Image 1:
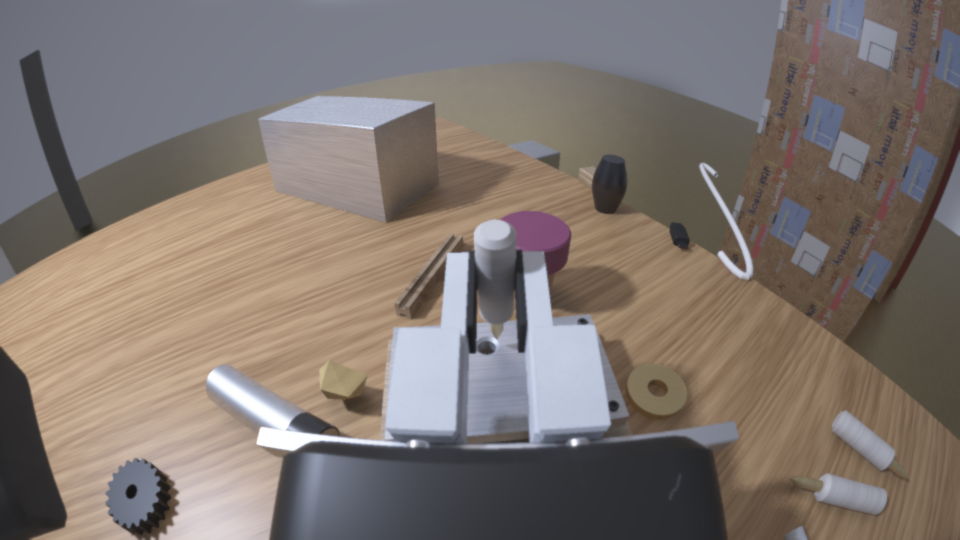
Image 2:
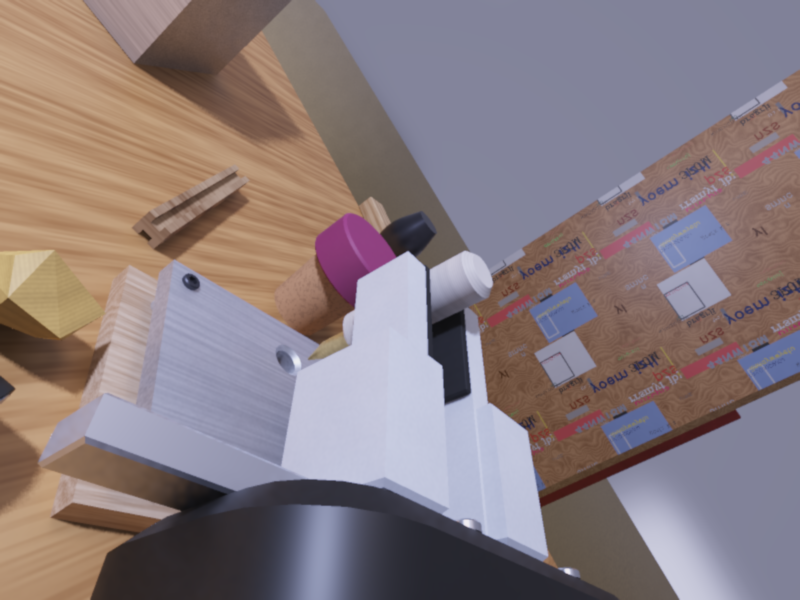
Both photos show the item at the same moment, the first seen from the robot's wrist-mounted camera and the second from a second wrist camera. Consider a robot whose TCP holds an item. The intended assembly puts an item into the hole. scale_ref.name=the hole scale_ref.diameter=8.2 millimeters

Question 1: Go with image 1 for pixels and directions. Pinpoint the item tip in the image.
[496, 338]
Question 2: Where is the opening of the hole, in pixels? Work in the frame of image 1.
[487, 345]
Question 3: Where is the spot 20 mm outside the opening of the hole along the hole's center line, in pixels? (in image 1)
[487, 312]
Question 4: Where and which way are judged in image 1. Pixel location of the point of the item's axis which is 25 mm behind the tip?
[496, 304]
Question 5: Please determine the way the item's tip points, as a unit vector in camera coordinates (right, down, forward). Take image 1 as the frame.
[0.04, 0.66, 0.75]
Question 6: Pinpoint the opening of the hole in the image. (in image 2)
[288, 359]
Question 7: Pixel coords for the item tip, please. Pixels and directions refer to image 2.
[308, 359]
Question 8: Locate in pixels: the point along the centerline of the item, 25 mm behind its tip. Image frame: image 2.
[368, 329]
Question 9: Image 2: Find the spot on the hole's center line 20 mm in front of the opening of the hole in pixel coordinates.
[336, 327]
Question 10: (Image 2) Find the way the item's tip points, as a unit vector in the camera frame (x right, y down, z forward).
[-0.78, 0.41, 0.48]
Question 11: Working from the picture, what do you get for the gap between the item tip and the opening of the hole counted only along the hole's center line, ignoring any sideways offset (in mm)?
4.5
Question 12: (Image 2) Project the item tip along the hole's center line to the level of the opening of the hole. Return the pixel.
[298, 366]
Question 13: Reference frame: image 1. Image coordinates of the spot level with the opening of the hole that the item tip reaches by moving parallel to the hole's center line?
[496, 345]
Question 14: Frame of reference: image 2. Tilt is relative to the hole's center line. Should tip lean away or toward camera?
toward
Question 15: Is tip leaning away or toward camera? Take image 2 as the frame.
away
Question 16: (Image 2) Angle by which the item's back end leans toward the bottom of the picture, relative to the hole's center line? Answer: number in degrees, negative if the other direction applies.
+5
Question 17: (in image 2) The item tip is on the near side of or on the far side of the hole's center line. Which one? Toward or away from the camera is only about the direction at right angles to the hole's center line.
Far side
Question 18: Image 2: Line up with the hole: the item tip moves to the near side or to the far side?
Near side
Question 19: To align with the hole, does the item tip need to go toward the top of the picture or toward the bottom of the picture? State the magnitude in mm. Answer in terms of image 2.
3.3 mm up
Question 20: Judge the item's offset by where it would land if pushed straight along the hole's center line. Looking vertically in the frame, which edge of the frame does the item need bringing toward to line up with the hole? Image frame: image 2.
The top edge
